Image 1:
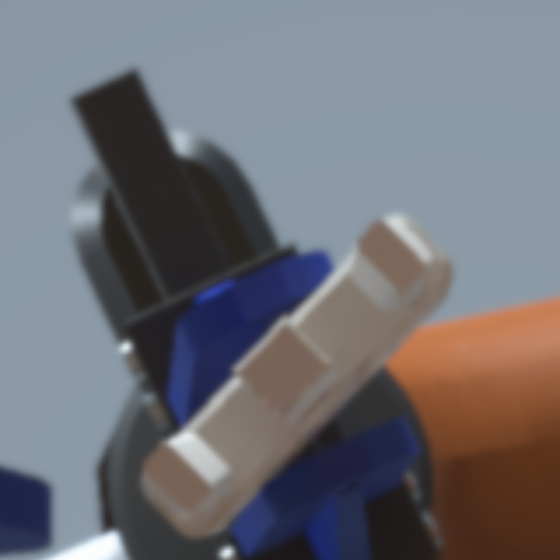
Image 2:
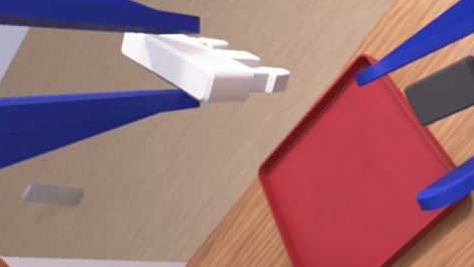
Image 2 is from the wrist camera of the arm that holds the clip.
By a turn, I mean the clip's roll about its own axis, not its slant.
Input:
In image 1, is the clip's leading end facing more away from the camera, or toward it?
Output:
Toward
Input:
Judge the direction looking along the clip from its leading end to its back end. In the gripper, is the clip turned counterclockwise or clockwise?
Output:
Counterclockwise
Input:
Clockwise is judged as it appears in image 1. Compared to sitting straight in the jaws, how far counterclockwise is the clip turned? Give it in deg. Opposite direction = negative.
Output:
19
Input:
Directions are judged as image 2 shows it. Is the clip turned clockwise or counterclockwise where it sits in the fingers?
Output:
Clockwise
